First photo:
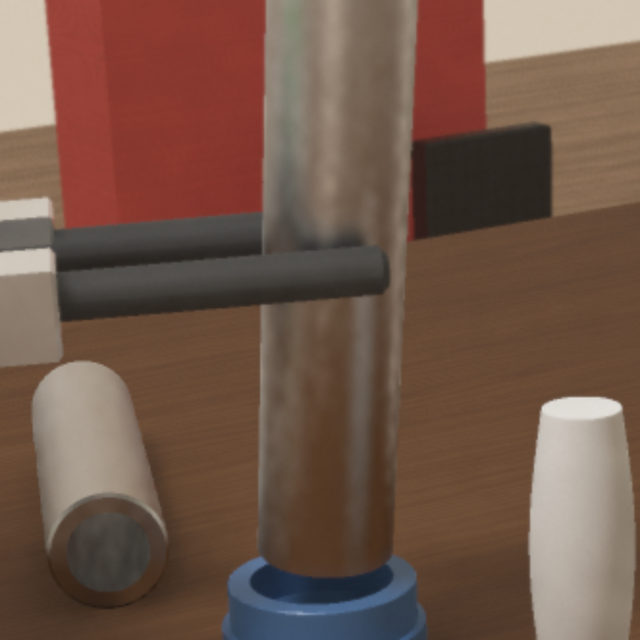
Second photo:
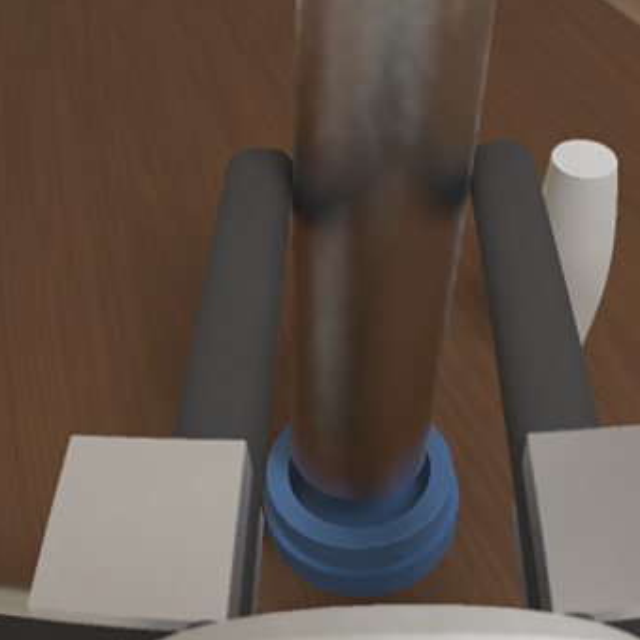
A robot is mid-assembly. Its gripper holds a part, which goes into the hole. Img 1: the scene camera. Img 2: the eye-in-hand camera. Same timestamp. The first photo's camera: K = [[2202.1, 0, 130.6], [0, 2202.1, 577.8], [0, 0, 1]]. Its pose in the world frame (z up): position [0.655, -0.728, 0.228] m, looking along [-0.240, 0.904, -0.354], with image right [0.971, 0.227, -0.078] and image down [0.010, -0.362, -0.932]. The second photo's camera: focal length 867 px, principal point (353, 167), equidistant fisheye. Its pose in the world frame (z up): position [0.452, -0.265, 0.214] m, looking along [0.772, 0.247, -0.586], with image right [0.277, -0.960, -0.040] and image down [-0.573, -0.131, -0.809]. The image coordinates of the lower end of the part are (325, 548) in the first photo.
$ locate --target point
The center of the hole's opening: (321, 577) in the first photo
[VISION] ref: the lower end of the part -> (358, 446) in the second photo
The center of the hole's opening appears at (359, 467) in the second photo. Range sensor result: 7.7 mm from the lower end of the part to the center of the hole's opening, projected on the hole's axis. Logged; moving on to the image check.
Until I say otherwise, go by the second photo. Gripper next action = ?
Tilt the part's upper end 5 degrees to the left and 3 degrees nearer to the camera, pivoting on its bottom. Move the part 1.3 mm nearer to the camera. Then push it straight in.
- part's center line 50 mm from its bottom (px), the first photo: (331, 356)
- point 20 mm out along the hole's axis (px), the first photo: (317, 501)
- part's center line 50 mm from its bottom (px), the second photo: (371, 292)
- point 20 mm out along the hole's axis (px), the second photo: (356, 420)
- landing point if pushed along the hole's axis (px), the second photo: (359, 463)
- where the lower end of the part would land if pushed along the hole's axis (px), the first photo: (326, 577)
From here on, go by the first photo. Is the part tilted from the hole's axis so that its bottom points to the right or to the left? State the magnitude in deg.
left, 4 degrees
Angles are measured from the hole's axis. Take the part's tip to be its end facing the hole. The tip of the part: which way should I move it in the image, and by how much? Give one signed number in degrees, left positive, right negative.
-4°
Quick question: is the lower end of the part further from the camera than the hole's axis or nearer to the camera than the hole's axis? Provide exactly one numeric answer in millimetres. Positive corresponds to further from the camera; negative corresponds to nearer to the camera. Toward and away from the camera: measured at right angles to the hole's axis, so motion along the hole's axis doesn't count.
0.1
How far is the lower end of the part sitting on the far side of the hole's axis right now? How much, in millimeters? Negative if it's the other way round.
0.1
